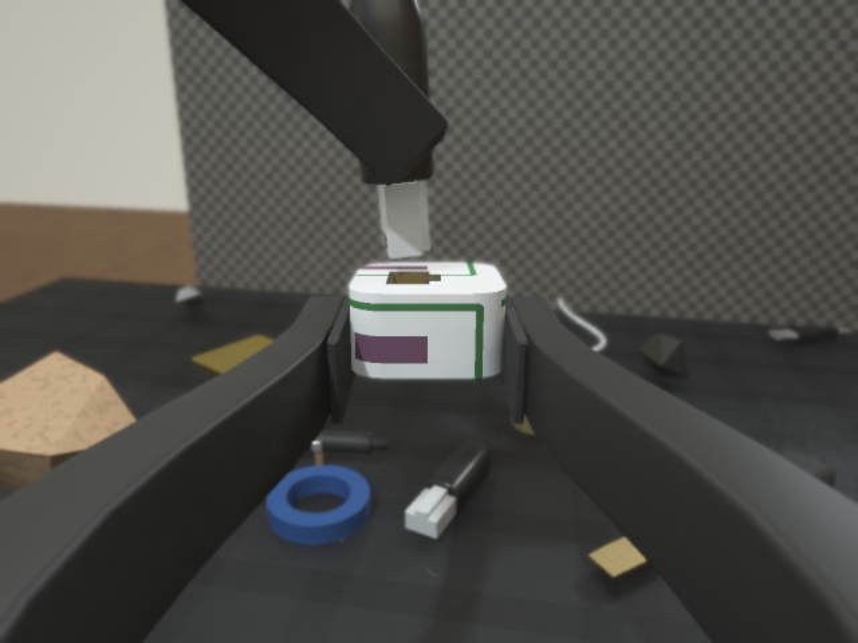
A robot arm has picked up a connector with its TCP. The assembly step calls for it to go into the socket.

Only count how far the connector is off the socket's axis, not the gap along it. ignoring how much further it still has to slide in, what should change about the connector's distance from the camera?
make it closer
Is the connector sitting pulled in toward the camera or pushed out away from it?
Pushed out away from the camera, 8.6 mm.
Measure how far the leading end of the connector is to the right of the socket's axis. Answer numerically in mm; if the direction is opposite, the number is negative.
-1.2
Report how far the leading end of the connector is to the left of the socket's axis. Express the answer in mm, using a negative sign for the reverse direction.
1.2
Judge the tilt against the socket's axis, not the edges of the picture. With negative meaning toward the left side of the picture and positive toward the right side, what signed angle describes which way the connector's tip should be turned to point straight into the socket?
-4°
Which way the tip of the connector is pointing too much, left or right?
It points too much to the right.
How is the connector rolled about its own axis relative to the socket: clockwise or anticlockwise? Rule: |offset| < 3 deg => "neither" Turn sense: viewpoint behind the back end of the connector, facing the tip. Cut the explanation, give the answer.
Anticlockwise
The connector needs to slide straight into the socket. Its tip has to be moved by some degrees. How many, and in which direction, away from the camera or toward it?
7 degrees, toward the camera.
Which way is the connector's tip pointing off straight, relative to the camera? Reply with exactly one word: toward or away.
away
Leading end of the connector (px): (402, 250)
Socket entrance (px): (408, 277)
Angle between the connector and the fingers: 42 deg
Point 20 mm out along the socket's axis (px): (407, 173)
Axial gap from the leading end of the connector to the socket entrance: 4.0 mm
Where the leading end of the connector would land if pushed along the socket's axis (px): (402, 269)
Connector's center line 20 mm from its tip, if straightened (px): (401, 151)
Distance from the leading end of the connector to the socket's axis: 8.7 mm
